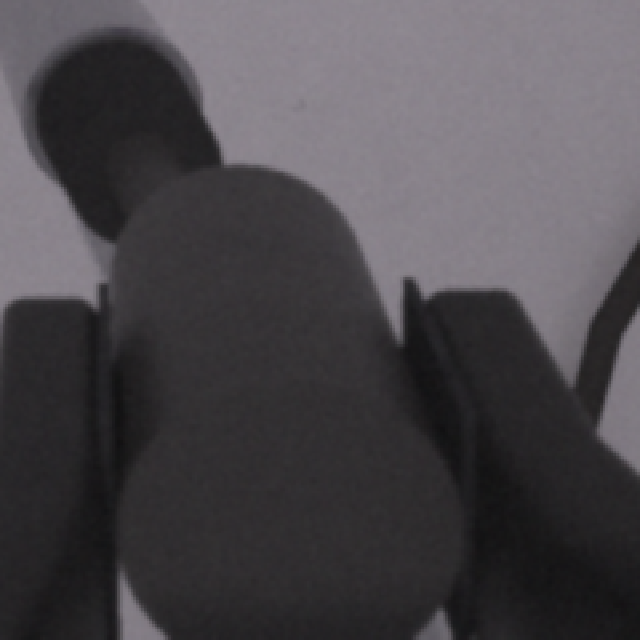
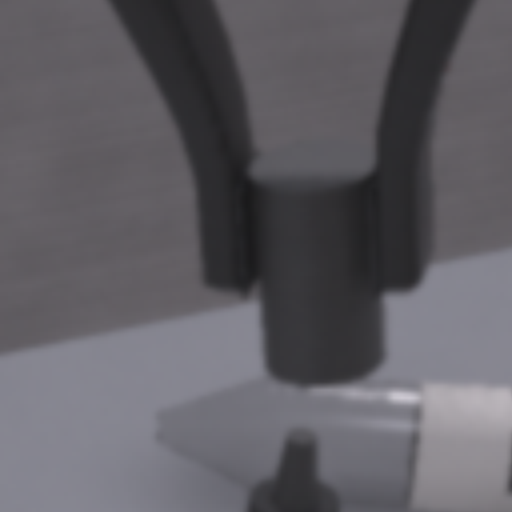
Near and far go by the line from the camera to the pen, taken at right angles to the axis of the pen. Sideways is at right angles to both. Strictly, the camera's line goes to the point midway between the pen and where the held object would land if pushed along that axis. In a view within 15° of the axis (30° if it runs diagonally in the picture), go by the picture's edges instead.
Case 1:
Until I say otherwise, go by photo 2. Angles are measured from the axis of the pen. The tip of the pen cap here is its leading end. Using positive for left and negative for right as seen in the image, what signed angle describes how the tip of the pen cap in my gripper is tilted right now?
-8.9°

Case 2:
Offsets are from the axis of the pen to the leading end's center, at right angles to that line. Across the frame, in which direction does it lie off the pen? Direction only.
right

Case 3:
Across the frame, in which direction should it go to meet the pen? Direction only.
left

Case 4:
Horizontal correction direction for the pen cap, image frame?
left
